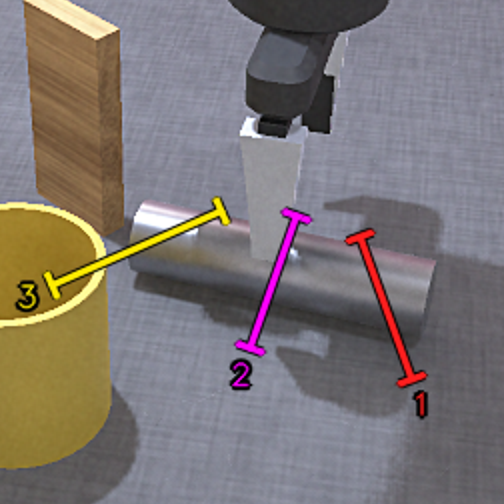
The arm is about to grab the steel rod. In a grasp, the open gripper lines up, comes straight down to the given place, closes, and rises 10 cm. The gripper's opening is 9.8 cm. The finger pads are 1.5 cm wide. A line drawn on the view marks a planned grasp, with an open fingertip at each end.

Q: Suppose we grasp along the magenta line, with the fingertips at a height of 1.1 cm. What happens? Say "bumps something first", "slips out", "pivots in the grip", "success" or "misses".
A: success
